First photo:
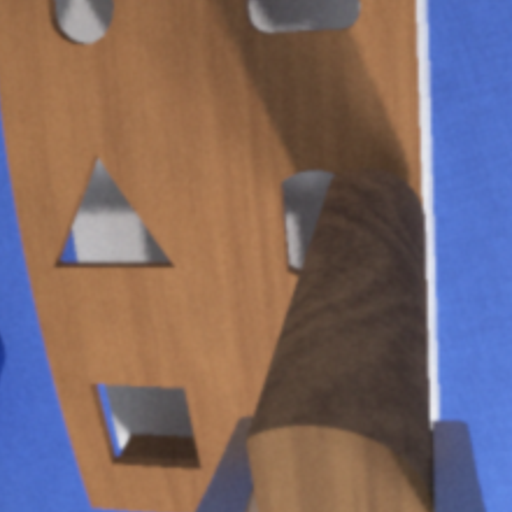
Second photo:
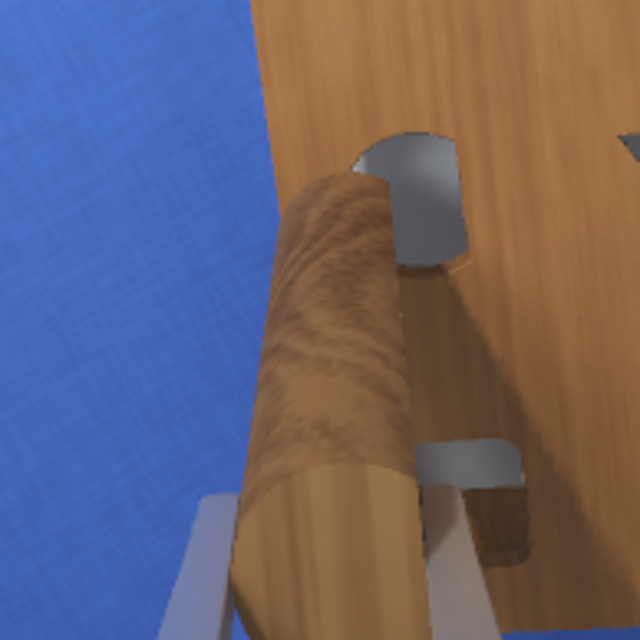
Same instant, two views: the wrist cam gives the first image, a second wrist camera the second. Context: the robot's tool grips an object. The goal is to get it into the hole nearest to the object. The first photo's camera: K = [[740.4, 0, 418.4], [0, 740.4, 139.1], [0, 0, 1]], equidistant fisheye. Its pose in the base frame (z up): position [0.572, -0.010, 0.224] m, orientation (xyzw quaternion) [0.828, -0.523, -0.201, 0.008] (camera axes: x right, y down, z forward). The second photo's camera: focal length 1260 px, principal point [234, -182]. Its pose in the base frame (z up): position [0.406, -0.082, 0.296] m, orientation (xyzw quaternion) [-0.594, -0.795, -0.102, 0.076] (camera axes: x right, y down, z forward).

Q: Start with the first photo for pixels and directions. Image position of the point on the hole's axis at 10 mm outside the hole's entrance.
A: [312, 239]

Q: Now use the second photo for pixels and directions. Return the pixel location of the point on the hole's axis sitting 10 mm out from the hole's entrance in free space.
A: [420, 227]

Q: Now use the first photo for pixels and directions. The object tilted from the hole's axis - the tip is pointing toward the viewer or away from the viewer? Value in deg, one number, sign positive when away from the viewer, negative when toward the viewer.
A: -3

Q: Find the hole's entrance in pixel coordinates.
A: [316, 226]

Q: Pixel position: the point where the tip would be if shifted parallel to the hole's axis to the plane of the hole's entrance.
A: [368, 213]

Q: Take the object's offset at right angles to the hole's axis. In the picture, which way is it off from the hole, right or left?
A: right

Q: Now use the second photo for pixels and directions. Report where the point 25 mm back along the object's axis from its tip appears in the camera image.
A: [352, 299]

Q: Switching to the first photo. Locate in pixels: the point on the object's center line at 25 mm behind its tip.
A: [359, 265]

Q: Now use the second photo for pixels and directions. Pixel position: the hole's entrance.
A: [418, 206]

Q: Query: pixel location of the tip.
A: [351, 245]

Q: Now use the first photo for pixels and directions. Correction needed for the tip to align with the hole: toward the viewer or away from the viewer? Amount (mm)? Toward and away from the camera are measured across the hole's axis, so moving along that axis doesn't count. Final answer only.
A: Away, 7 mm

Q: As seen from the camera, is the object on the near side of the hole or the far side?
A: near

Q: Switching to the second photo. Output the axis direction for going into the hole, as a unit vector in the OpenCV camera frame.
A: [0.11, -0.12, 0.99]

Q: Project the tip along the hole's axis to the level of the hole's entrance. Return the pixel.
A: [352, 227]

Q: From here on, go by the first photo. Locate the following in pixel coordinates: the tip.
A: [367, 223]

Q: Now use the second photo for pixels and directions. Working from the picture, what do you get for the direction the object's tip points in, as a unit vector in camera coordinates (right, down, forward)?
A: [0.09, -0.07, 0.99]

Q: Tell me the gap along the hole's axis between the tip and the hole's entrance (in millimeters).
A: 8 mm
